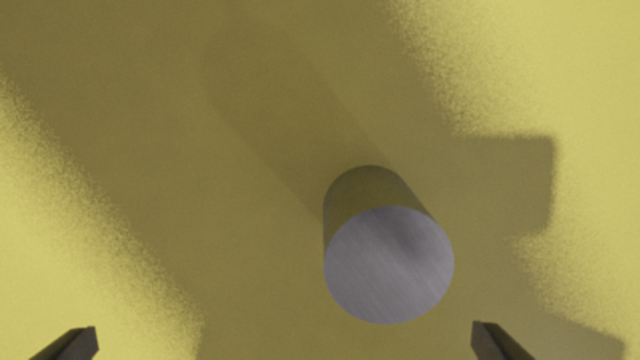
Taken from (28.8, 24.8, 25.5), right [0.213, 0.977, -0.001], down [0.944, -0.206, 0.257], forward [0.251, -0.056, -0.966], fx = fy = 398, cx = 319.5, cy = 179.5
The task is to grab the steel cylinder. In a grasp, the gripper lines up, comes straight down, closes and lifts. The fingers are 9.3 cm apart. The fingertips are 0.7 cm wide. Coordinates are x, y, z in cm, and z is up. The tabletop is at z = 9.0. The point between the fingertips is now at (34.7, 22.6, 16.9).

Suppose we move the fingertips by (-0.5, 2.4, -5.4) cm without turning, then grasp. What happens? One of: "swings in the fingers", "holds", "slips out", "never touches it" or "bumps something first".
holds

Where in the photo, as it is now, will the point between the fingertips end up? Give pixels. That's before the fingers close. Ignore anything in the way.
(356, 220)

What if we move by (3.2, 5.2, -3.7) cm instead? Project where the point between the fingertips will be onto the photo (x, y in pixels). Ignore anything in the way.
(458, 318)

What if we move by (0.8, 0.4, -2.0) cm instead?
(308, 314)

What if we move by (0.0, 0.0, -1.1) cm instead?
(287, 308)
